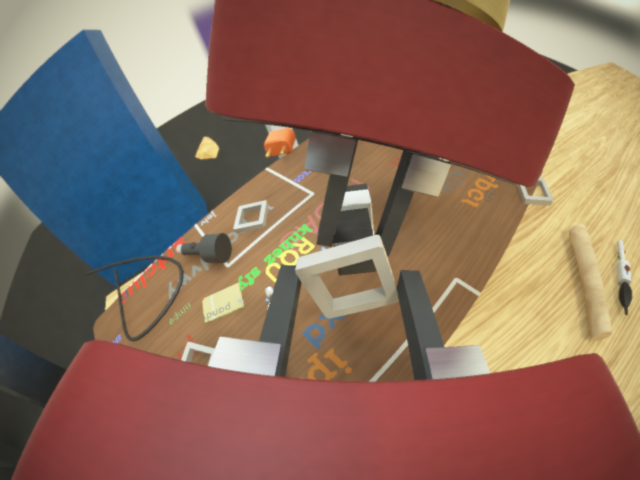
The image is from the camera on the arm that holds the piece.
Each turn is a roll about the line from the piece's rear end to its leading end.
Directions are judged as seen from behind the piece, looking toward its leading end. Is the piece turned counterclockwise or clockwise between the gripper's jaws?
counterclockwise
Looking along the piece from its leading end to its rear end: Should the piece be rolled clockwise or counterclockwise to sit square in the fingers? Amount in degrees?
23° counterclockwise
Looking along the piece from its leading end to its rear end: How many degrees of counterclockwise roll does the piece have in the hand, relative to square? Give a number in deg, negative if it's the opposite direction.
-23
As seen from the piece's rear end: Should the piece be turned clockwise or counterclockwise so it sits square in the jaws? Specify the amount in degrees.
23° clockwise
